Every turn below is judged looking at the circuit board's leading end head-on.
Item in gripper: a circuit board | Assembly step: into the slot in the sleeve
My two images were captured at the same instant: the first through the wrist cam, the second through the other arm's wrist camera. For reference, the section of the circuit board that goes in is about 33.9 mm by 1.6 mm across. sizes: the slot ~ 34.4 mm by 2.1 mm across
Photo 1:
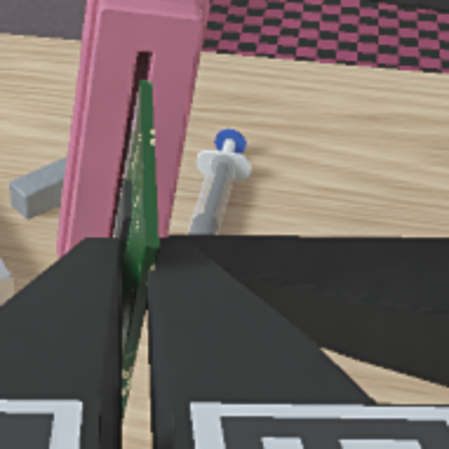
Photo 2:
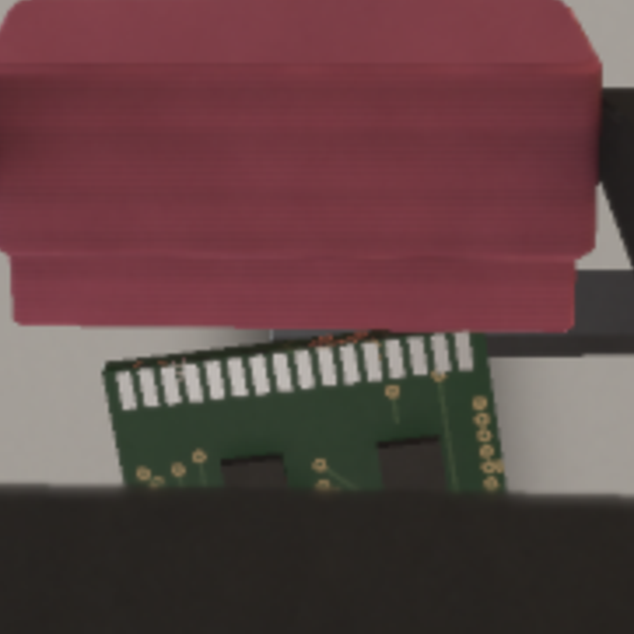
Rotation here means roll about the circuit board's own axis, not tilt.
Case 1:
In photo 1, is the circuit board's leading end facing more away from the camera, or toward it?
Away
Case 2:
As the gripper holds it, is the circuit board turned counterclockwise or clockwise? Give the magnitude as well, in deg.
Counterclockwise, 9°
